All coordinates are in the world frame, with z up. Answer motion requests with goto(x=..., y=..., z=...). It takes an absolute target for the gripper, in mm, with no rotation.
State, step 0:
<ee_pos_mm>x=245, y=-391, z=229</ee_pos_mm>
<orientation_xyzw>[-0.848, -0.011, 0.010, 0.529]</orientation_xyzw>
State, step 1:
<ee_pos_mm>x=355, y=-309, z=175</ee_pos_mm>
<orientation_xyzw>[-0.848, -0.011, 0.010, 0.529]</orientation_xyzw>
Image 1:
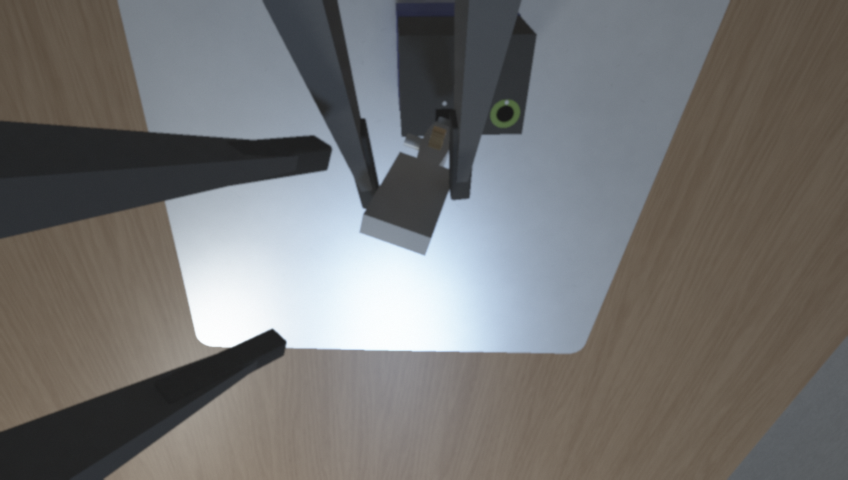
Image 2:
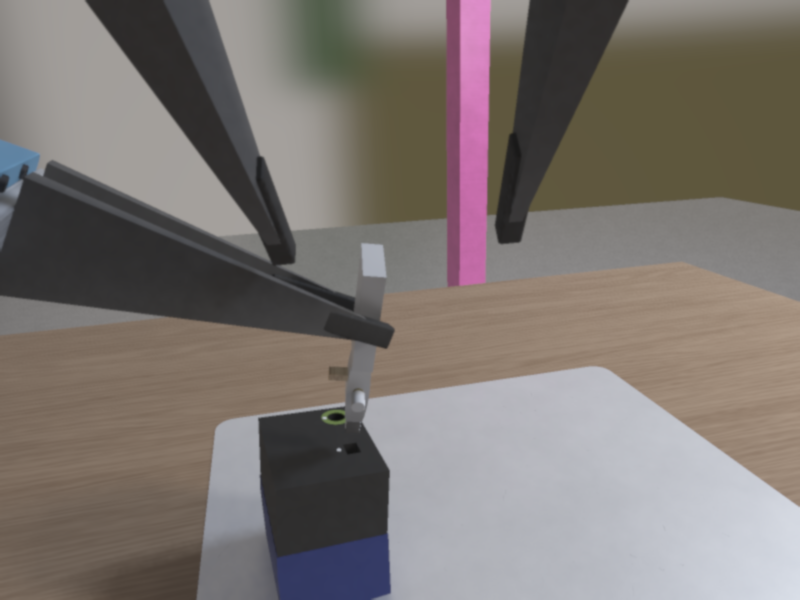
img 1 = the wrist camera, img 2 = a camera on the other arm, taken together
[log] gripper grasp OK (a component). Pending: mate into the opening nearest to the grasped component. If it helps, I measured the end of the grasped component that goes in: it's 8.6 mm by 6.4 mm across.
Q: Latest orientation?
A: [-0.848, -0.011, 0.010, 0.529]

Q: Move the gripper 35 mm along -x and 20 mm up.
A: goto(x=320, y=-309, z=195)
